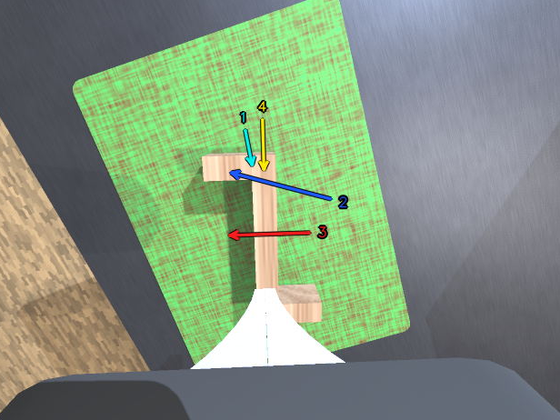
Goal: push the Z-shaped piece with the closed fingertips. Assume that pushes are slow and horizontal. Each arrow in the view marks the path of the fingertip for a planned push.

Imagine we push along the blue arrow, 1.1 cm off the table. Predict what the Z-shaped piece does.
It slides, and turns counterclockwise by about 25° (seen from above).
